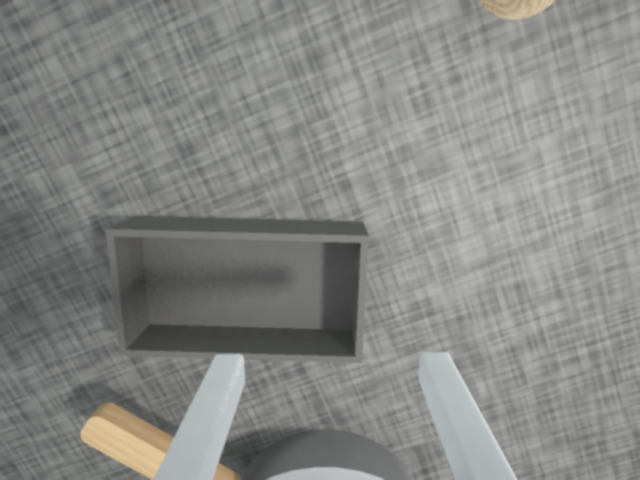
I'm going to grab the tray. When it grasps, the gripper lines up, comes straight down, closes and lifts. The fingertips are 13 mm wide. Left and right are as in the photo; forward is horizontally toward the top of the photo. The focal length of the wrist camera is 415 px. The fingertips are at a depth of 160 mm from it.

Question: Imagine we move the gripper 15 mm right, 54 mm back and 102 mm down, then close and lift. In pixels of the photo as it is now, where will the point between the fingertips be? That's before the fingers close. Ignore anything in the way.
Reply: [352, 355]

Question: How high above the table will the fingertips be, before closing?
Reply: 10 mm

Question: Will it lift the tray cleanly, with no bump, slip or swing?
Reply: No

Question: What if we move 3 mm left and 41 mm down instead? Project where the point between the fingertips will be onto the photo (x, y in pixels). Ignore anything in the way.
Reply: [324, 320]

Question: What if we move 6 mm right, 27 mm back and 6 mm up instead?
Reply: [347, 437]

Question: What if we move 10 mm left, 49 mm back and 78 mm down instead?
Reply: [312, 368]

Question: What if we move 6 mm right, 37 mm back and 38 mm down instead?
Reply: [342, 392]

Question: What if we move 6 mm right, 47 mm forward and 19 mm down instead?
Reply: [345, 237]

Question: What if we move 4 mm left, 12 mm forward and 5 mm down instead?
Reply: [321, 333]

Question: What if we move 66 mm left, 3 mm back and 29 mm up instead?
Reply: [128, 421]
